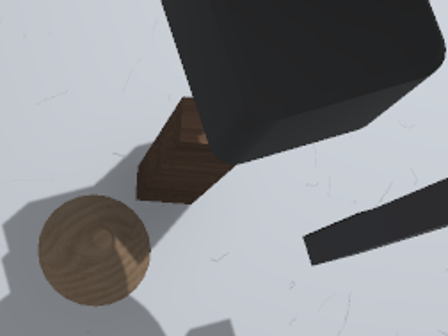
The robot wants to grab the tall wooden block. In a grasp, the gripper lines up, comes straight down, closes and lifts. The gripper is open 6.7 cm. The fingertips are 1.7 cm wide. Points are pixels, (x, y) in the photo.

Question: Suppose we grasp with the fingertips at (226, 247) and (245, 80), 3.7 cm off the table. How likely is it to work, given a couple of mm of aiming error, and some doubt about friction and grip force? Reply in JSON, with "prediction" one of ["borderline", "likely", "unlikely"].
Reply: {"prediction": "borderline"}
